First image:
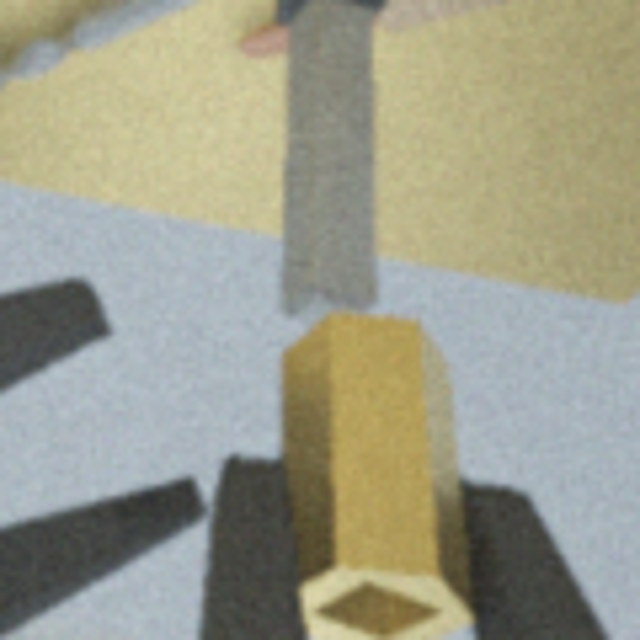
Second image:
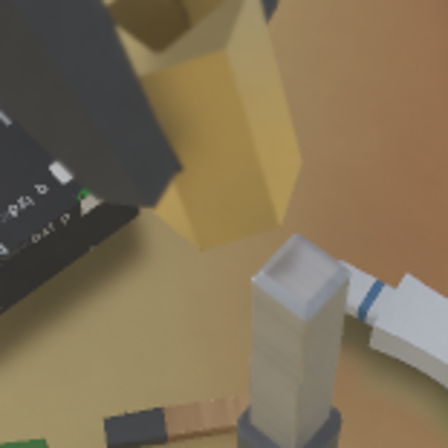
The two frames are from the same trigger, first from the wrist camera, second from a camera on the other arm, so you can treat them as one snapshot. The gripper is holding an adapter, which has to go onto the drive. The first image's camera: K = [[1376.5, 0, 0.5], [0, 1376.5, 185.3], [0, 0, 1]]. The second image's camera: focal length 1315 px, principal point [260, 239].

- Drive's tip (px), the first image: [328, 316]
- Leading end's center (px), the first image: [364, 356]
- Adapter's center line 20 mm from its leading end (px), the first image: [371, 505]
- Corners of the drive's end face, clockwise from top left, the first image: [286, 319], [316, 297], [370, 312], [339, 334]
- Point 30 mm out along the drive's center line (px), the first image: [326, 543]
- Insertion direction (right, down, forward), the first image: [0.13, -0.86, 0.50]
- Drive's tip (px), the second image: [302, 271]
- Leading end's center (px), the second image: [226, 186]
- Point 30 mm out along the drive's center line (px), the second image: [313, 137]
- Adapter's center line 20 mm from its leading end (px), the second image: [189, 82]
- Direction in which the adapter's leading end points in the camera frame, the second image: [0.18, 0.54, 0.82]
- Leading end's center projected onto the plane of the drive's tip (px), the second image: [226, 229]
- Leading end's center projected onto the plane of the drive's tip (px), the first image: [364, 279]
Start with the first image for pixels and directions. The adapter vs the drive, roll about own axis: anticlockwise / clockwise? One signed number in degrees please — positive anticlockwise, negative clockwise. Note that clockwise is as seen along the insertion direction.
-6.3
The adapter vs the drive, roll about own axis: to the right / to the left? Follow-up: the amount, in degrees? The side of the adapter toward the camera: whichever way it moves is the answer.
6.3° right
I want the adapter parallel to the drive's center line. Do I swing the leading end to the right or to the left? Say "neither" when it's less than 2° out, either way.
neither
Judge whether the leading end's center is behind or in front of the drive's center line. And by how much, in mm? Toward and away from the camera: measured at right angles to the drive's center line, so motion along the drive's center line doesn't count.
10.6 mm in front
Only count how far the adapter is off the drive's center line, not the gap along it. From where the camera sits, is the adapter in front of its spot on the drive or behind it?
in front
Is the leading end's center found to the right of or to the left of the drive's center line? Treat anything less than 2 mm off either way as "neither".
Right
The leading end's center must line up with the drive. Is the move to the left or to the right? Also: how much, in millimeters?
4.4 mm left
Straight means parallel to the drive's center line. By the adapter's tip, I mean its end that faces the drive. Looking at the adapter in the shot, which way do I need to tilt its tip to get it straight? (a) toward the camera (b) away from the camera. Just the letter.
a
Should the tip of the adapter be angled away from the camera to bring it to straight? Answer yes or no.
no
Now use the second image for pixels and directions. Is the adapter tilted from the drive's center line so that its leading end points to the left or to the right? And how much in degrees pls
11.2° right
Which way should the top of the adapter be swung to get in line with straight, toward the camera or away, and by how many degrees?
Toward the camera, 3.1°
